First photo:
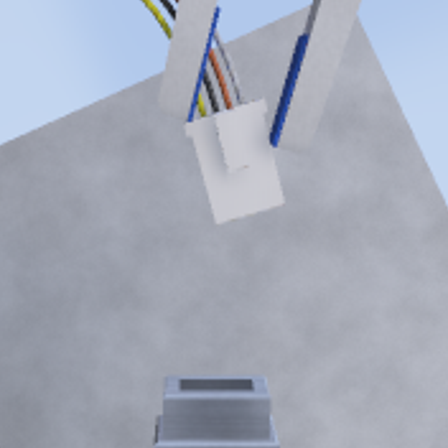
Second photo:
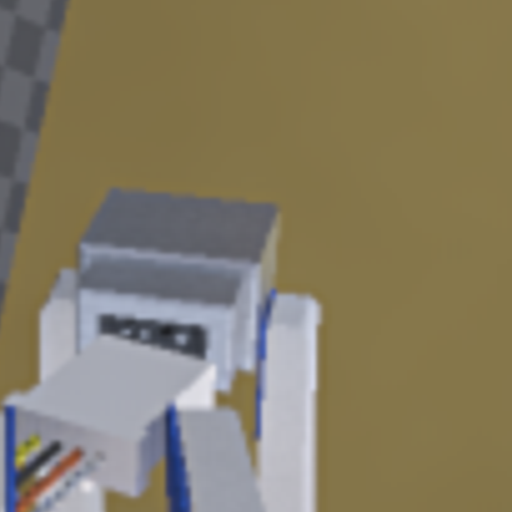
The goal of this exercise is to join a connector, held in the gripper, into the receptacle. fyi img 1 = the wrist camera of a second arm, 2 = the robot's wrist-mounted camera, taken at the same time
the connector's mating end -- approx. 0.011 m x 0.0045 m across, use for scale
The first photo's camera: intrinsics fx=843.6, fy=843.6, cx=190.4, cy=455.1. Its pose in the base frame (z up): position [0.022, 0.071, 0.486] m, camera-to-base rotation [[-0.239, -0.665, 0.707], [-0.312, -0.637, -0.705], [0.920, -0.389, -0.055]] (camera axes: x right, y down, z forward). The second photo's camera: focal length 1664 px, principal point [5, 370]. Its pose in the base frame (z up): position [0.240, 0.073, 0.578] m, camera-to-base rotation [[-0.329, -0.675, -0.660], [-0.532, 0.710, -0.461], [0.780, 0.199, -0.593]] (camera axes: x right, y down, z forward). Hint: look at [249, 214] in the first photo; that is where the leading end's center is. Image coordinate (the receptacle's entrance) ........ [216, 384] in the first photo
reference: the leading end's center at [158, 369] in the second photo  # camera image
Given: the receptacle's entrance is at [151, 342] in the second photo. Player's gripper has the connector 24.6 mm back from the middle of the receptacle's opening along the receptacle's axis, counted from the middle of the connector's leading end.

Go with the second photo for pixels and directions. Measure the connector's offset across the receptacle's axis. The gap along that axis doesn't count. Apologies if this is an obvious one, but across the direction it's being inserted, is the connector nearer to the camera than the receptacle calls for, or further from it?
nearer
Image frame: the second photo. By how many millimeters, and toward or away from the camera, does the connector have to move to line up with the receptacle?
11.9 mm away from the camera.
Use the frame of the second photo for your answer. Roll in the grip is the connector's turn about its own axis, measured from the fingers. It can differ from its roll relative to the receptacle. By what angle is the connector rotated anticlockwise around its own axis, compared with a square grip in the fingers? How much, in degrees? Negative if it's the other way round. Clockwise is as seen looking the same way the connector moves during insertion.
-0.7
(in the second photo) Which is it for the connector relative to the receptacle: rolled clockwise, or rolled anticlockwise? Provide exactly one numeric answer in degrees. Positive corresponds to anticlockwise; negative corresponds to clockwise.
0.6
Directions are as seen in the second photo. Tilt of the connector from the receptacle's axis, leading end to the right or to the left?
Right
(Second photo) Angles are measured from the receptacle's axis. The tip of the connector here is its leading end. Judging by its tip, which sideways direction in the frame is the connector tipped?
Right
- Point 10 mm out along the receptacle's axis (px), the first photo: [216, 322]
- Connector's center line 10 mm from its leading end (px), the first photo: [233, 149]
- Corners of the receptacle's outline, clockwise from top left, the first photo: [179, 379], [252, 379], [254, 390], [178, 390]
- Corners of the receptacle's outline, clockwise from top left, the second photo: [97, 313], [208, 326], [205, 371], [96, 357]
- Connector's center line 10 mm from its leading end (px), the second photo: [102, 418]
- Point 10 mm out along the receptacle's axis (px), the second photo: [131, 389]
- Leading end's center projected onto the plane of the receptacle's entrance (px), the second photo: [206, 252]
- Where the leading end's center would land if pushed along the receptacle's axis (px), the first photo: [245, 363]
